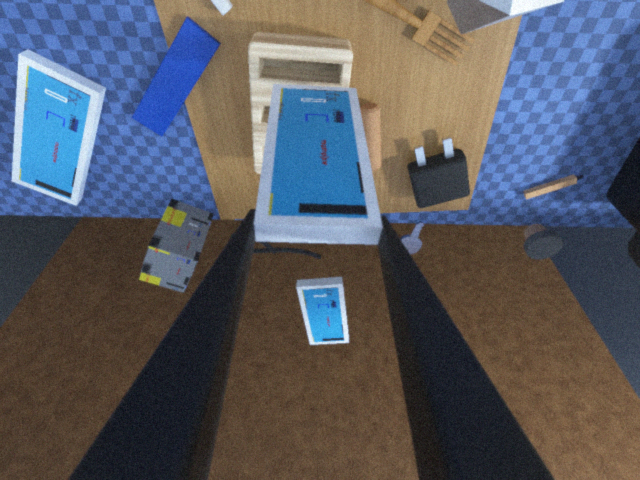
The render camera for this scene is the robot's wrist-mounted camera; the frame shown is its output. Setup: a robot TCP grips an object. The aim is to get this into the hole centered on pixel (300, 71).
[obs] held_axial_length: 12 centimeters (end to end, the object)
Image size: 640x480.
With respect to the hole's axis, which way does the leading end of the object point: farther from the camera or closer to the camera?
closer

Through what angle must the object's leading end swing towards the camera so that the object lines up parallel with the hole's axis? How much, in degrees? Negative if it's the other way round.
-5

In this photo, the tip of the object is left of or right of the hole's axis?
right

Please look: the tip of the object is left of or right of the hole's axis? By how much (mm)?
right, 10.0 mm

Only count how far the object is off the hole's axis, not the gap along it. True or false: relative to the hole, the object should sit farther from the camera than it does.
False

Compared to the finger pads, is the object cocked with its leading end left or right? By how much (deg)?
left, 2 degrees

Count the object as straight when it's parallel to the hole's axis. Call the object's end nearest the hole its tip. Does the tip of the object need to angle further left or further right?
Further right

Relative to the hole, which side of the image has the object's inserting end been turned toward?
Left

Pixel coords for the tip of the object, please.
(314, 93)

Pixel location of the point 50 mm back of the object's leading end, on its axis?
(315, 138)

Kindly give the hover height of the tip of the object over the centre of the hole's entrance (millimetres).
17.9 mm

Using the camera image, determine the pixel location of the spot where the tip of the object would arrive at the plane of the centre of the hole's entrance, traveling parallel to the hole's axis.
(314, 83)

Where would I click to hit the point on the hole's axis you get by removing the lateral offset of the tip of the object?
(299, 81)
